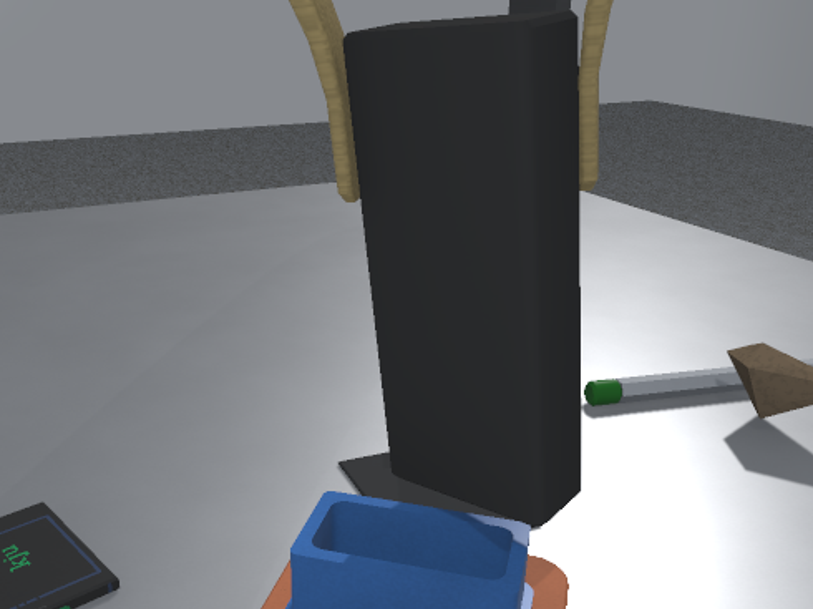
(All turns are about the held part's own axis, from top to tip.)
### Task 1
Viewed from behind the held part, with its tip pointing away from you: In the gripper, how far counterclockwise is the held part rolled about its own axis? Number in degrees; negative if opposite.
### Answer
-26.7

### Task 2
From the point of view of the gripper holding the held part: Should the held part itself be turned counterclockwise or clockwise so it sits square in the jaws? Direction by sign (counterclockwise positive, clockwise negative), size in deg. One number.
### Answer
26.7
